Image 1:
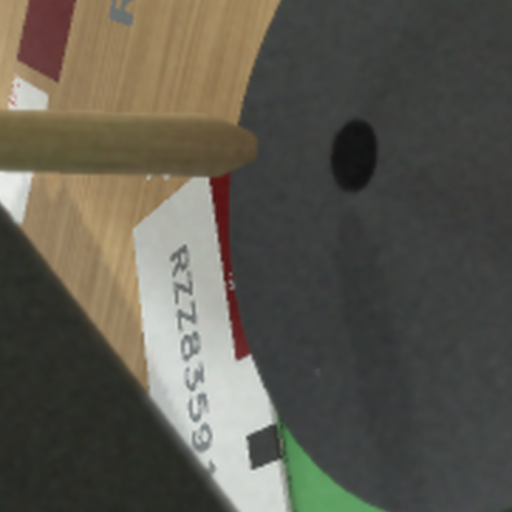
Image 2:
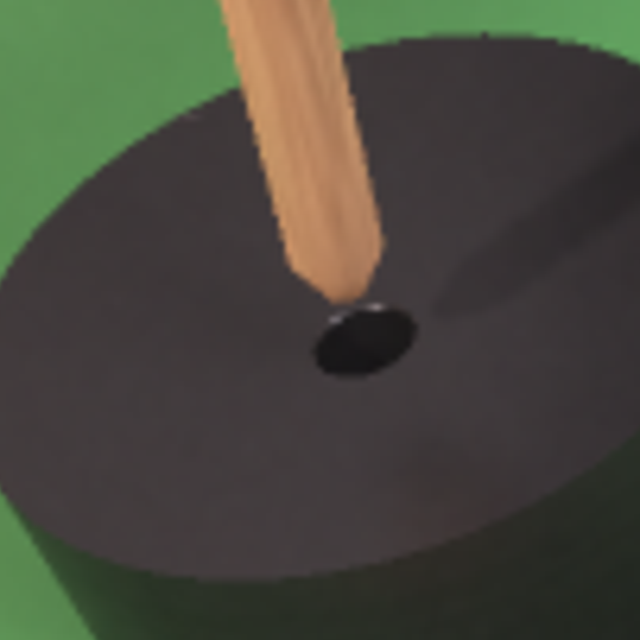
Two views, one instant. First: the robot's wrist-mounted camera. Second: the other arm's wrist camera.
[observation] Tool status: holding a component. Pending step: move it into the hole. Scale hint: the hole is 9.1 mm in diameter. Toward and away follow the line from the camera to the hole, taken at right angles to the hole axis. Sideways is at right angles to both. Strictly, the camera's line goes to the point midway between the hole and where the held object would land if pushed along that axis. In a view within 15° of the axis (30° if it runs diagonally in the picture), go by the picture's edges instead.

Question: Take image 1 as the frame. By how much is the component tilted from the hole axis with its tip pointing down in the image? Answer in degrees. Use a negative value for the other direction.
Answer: -7
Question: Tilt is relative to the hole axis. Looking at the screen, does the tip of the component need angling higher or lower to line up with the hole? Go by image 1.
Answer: Lower
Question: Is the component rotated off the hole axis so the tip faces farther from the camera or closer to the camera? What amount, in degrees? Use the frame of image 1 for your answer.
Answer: 4 deg closer
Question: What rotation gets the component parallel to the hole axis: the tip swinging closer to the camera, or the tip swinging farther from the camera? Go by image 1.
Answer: farther
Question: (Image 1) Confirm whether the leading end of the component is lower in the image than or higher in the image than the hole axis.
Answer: lower
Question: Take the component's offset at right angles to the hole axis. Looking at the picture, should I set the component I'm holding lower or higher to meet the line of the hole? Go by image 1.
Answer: higher
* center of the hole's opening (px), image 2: (364, 339)
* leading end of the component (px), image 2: (345, 287)
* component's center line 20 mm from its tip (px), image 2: (302, 112)
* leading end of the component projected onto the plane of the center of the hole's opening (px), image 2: (380, 370)
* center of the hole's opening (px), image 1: (352, 155)
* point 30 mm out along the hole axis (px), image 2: (252, 81)
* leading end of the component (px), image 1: (251, 147)
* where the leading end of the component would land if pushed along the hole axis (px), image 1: (328, 159)
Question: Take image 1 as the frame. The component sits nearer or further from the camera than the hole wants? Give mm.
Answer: Further, 4.6 mm.
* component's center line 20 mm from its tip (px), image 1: (91, 142)
